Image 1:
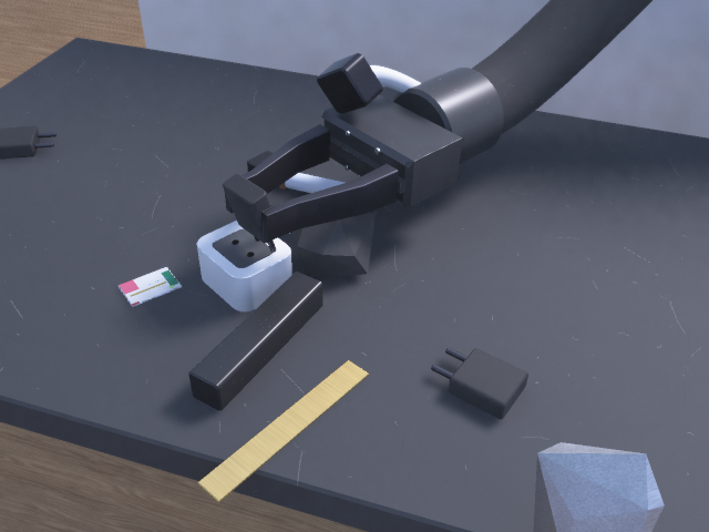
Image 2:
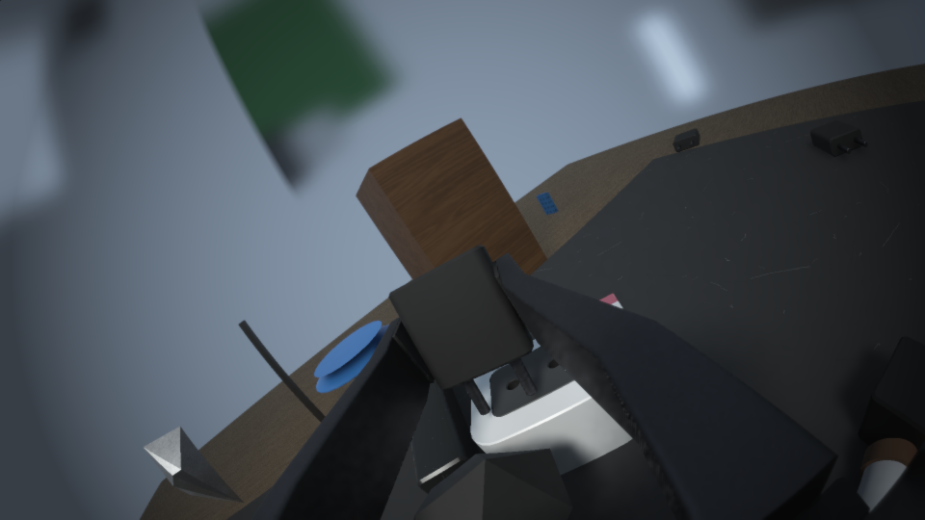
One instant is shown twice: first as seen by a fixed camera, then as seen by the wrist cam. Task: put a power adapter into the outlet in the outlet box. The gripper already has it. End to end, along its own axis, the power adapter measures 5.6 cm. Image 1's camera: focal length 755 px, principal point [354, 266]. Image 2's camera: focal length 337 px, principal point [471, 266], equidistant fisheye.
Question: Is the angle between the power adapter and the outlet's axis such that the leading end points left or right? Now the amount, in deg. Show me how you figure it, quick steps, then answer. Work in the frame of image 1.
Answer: Leading end at [266, 245]
50 mm back along its center line: [246, 194]
If it were straight, that would be at [261, 188]
The difference has a component of 16.2 px left
At about 1.46 px/mm, that's 16.2 / 1.46 = 11.1 mm
Its top leans asin(11.1 / 50) = 13° that way, so its leading end points right
Answer: 13 degrees right
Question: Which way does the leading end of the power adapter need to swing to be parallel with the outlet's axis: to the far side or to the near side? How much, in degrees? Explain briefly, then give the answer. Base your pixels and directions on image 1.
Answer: If it were straight, the power adapter would be seen about 52° from end-on
It's seen about 48° from end-on
Its top leans 52 - 48 = 4° to the near side, so its leading end points to the far side
Answer: 4 degrees to the near side
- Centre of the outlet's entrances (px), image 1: [242, 248]
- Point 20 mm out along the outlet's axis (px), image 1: [240, 226]
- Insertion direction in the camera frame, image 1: [-0.02, 0.77, 0.64]
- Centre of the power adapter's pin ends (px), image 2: [508, 403]
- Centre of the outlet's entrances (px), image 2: [533, 373]
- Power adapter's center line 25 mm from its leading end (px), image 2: [477, 346]
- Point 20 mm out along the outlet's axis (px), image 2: [509, 337]
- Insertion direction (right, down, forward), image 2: [0.53, 0.81, 0.24]
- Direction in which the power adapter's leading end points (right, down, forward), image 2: [0.47, 0.88, 0.03]
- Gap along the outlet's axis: 2.5 mm
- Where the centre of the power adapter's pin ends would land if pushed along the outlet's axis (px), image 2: [512, 407]
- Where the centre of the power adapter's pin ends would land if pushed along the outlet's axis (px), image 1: [266, 247]
